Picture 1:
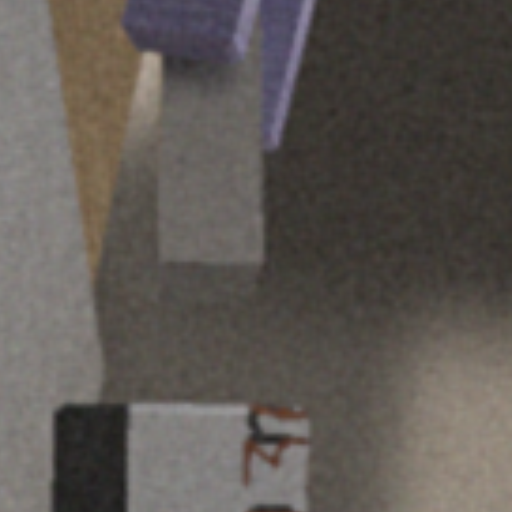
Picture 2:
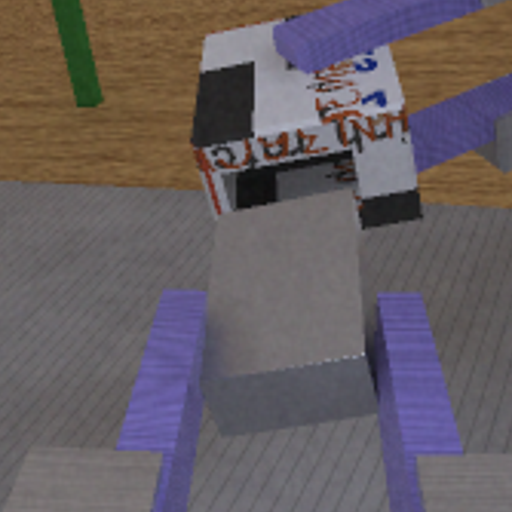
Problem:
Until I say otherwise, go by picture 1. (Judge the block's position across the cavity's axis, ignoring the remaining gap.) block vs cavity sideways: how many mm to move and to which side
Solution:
4.6 mm, left
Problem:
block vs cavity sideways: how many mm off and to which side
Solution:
4.6 mm, right
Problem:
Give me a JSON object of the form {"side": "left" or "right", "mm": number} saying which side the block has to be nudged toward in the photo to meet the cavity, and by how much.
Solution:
{"side": "left", "mm": 4.6}
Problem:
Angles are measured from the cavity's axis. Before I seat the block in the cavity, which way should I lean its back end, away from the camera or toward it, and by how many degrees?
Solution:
Toward the camera, by 2 degrees.
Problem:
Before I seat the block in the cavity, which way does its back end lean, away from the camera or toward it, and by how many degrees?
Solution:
Away from the camera, by 2 degrees.
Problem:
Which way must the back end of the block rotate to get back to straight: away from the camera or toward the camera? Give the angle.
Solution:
Toward the camera, 2°
